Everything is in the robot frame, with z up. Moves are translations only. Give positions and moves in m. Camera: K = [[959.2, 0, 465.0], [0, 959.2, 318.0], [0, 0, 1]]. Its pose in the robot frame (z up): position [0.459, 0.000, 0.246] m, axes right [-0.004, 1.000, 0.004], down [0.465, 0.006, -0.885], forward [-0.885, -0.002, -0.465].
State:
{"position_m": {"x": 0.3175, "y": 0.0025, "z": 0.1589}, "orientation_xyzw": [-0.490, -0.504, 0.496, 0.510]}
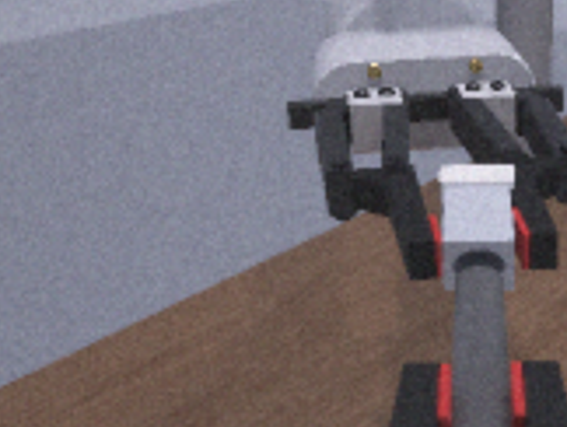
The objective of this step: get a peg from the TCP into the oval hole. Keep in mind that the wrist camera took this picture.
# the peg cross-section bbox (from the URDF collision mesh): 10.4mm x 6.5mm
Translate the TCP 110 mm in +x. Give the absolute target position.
{"x": 0.4275, "y": 0.0025, "z": 0.1589}
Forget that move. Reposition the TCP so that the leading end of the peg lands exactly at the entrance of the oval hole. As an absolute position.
{"x": 0.3106, "y": 0.0025, "z": 0.1590}
